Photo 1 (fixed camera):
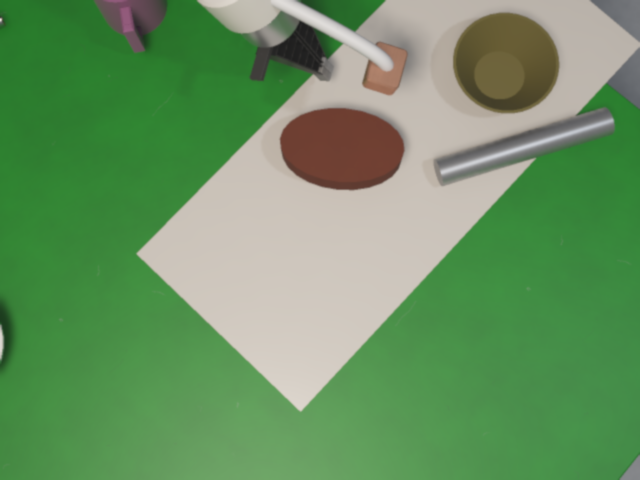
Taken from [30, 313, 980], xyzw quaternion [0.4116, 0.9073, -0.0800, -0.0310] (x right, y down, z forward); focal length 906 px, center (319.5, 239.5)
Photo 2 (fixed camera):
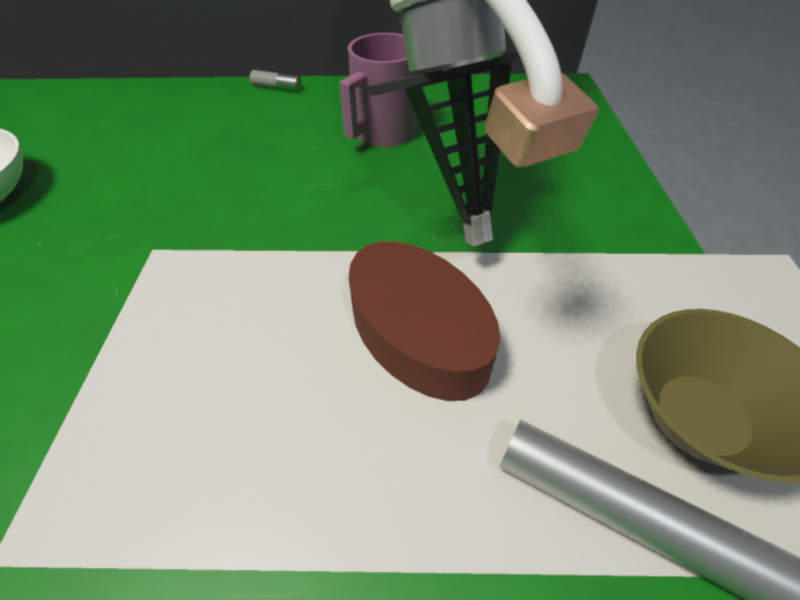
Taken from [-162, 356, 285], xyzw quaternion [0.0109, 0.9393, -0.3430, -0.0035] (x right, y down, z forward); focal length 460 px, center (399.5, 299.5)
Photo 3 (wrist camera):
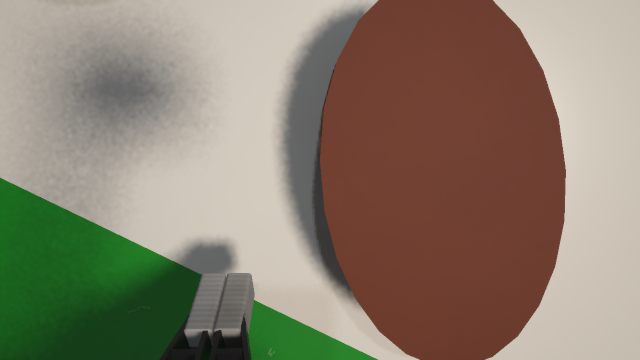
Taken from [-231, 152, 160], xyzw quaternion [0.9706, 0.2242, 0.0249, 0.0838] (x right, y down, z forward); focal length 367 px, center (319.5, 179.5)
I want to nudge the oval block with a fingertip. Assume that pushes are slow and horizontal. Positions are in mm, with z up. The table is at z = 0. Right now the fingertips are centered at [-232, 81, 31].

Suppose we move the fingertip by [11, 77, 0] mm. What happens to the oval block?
It slides, and turns clockwise by about 20° (seen from above).

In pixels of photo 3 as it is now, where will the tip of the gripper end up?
[347, 111]

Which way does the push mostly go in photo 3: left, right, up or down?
up

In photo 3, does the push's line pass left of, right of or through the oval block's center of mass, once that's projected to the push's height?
Left of it

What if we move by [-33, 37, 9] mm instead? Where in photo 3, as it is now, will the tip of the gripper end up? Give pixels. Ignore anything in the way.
[176, 160]
